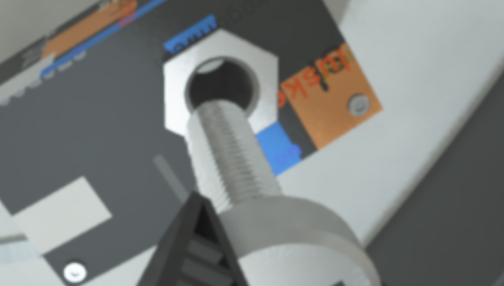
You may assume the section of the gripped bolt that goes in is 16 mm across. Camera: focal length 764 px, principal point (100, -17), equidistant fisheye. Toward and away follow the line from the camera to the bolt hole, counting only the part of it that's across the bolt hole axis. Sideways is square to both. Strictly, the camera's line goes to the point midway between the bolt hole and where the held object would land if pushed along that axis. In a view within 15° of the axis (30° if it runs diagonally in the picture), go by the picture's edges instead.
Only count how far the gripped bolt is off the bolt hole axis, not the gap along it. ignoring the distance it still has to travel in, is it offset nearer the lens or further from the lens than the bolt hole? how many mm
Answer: further from the lens, 3.7 mm
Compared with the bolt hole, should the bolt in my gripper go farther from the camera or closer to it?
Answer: It should go closer to the camera.
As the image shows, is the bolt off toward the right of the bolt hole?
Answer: No
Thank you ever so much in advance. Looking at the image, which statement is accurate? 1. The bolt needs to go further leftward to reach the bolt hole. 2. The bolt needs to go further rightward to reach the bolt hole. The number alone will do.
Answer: 2
